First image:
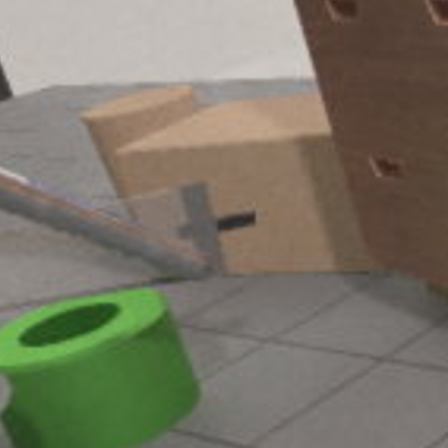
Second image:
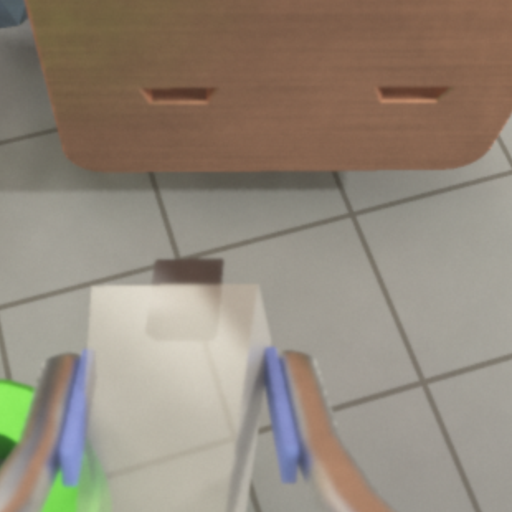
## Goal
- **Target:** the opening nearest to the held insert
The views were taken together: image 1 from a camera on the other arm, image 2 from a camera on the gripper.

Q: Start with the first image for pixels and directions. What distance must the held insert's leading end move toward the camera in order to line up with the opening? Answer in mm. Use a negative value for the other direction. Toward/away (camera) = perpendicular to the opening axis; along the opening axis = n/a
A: -1.5

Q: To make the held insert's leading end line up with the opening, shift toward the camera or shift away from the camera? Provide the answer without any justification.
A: Away

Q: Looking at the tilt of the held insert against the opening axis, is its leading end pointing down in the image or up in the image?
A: Down

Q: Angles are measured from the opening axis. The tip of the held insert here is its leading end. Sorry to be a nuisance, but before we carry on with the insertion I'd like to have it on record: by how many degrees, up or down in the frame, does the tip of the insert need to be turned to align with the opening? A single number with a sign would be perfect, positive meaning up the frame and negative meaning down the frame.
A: +8°

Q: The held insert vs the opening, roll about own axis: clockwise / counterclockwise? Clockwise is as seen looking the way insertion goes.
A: Counterclockwise

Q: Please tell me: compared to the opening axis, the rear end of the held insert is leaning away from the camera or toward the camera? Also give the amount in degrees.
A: Away, 4 degrees

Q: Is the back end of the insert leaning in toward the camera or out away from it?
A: away
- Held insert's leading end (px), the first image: [249, 218]
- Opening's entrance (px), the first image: [386, 170]
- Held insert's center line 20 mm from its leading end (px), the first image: [117, 246]
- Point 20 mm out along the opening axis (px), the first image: [280, 209]
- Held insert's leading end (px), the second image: [190, 262]
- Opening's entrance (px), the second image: [179, 96]
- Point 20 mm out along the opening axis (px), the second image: [180, 224]
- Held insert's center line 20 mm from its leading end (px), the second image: [174, 414]
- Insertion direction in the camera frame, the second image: [-0.02, -0.91, 0.42]
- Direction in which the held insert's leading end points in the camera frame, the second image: [0.09, -0.85, 0.52]
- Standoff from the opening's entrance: 25.8 mm
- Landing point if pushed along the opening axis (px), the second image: [188, 92]
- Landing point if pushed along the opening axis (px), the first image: [389, 166]

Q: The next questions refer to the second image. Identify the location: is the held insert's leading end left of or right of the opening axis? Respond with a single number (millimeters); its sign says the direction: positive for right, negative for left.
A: 1.3

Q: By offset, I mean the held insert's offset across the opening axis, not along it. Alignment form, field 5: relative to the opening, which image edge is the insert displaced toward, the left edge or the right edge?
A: Right edge
